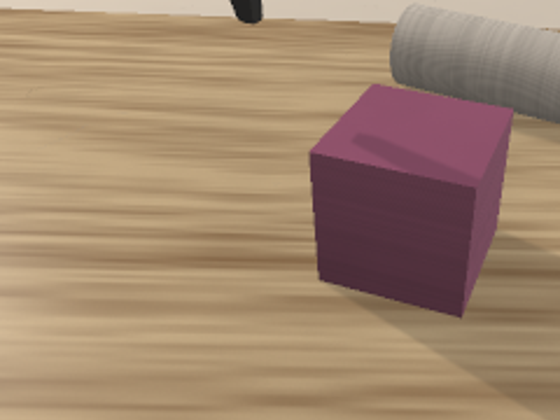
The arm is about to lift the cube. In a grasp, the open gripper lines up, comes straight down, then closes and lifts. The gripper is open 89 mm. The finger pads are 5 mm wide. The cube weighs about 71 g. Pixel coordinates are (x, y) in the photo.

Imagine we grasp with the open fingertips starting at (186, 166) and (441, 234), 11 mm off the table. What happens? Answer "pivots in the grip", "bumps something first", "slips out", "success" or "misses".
bumps something first
